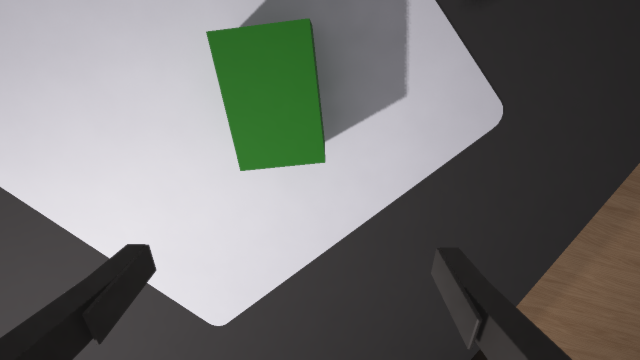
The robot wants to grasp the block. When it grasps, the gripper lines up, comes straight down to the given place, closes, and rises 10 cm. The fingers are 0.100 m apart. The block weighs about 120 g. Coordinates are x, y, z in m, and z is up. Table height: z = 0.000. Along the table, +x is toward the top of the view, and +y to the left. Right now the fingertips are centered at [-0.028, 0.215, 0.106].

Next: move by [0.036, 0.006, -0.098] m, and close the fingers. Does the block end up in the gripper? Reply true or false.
true
